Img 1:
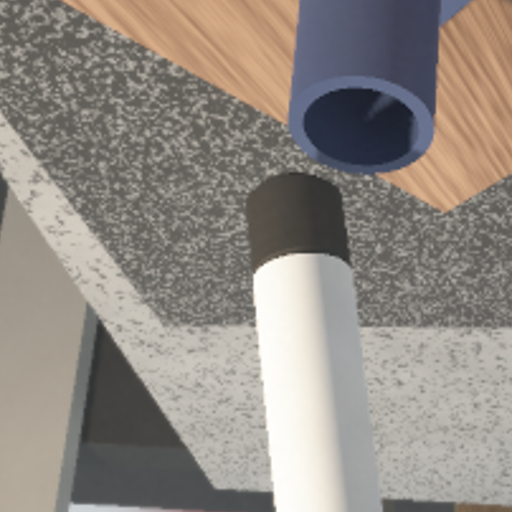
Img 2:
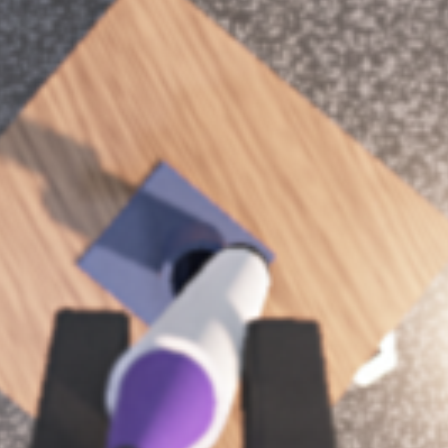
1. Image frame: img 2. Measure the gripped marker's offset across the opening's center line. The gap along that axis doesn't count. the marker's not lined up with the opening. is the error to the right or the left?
to the right
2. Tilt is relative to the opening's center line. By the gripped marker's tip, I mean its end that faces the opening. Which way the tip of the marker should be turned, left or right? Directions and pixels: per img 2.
It should be turned to the left.
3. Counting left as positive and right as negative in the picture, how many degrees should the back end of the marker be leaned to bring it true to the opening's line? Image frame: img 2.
-10°
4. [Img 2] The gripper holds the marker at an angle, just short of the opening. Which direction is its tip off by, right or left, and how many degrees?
Right, 10 degrees
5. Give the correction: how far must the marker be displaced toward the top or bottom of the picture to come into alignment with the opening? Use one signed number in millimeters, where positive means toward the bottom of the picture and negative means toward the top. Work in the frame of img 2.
+4.1 mm
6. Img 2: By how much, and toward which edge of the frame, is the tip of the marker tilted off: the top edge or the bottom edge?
2° toward the bottom edge
